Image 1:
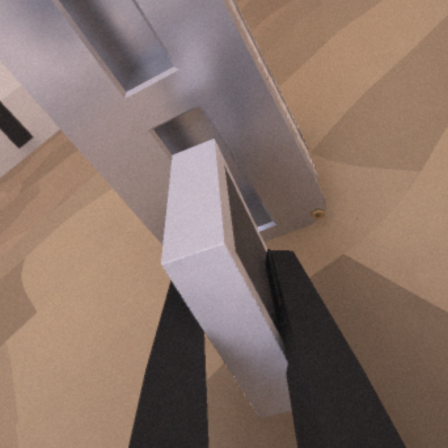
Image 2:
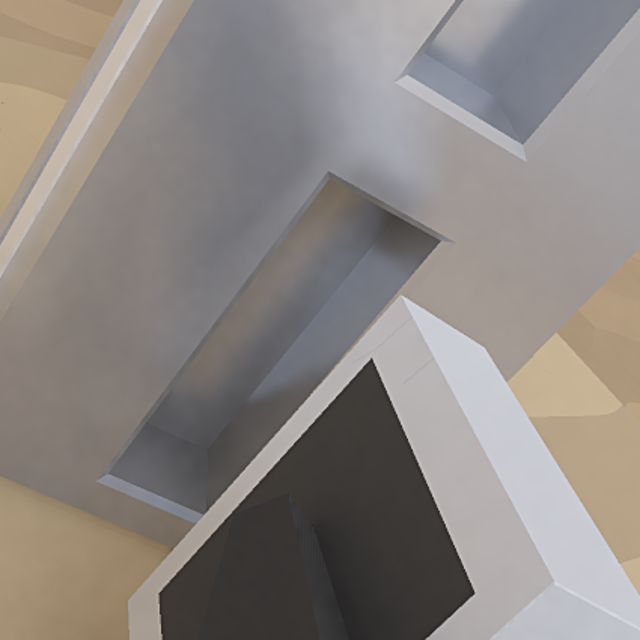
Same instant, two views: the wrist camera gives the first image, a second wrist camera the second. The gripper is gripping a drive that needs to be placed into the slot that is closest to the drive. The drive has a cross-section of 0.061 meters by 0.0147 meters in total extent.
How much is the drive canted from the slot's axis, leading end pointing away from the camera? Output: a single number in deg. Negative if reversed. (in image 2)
+4
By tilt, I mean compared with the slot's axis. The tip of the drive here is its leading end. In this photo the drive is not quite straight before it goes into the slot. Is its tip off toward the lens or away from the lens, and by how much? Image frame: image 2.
Away from the lens, 4°
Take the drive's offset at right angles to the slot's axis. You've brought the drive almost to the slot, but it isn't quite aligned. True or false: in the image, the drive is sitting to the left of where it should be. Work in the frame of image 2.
False
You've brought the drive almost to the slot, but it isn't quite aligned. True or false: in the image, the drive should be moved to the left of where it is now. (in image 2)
True
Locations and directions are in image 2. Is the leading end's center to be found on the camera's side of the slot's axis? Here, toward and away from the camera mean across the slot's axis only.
no
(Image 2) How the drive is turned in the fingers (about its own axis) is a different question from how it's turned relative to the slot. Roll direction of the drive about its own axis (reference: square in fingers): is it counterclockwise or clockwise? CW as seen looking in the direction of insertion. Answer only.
counterclockwise
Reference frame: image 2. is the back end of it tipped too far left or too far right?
right
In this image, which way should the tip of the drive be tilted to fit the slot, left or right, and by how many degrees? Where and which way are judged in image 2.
Right, 6 degrees
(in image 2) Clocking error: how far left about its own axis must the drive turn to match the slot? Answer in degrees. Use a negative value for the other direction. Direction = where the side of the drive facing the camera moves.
+5
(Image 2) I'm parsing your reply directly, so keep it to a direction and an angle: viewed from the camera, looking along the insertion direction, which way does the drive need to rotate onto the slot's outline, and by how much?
counterclockwise 5°
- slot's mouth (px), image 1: (217, 181)
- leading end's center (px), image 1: (229, 217)
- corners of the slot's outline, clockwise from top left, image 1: (153, 131), (199, 108), (273, 223), (232, 239)
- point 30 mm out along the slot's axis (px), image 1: (223, 237)
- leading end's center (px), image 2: (295, 480)
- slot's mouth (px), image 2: (261, 372)
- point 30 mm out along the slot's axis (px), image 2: (270, 513)
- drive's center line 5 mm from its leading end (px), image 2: (302, 505)
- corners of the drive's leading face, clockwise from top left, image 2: (400, 293), (484, 347), (209, 635), (127, 599)
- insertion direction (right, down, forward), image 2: [0.01, -0.55, 0.84]
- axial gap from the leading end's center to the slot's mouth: 23.2 mm
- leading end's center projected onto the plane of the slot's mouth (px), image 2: (285, 375)
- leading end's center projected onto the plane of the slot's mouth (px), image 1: (224, 175)
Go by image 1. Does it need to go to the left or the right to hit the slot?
left
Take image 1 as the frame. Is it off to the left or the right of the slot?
right
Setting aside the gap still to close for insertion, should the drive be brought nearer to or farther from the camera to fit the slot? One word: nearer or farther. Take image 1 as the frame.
farther
